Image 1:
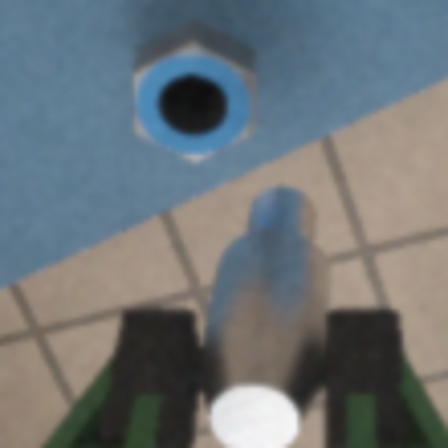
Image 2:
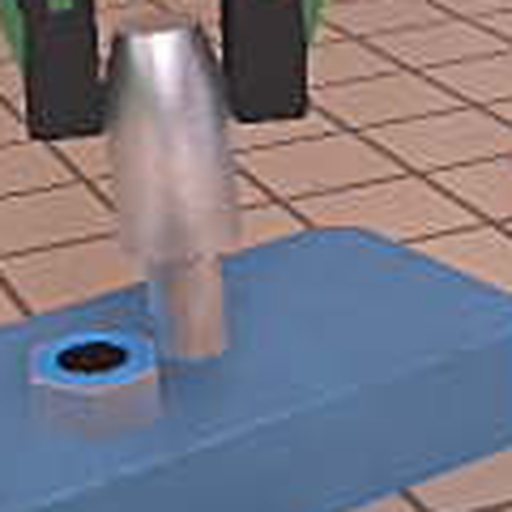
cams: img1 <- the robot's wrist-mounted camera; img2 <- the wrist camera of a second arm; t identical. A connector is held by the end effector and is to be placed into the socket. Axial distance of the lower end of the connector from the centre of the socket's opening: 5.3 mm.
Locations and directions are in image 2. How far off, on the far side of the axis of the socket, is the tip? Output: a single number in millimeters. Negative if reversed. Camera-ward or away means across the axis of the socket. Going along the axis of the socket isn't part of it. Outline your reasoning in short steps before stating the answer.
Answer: Image 2: tip at (192, 352), socket at (92, 358)
Image 1: tip at (284, 208), socket at (193, 105)
Let g be the gap along the axis, d the offset away from image 2's camera, and s the offset to the right in image 2
s ≈ 11.5 mm
In image 2 it looks -0.3 mm out along the axis: 0.9 g + 0.44 d - 0.01 s = -0.3
In image 1 it looks 10.7 mm out along the axis: 0.5 g - 0.85 d - 0.14 s = 10.7
Solving: g = 5.3 mm, d = -11.3 mm
=> -11.3

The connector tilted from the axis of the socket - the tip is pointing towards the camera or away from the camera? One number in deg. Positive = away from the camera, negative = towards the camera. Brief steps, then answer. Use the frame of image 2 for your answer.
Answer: If it were straight, the connector would be seen about 64° from end-on
It's seen about 64° from end-on
Its rear end leans 64 - 64 = 0°
=> 0

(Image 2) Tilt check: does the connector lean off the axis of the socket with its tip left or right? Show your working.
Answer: Tip at (192, 352)
30 mm back along its center line: (164, 96)
If it were straight, that would be at (178, 95)
The difference has a component of 13.9 px left
At about 9.57 px/mm, that's 13.9 / 9.57 = 1.5 mm
Its rear end leans asin(1.5 / 30) = 3° that way, so its tip points right
=> right
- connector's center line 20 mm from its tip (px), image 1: (269, 309)
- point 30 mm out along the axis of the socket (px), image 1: (167, 246)
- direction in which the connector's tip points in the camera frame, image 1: [0.05, -0.46, 0.89]
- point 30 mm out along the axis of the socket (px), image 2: (72, 116)
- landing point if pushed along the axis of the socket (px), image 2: (195, 394)
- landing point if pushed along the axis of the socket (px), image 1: (285, 185)

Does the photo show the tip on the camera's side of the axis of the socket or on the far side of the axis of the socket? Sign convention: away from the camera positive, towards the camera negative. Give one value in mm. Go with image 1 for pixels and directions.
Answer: 10.2
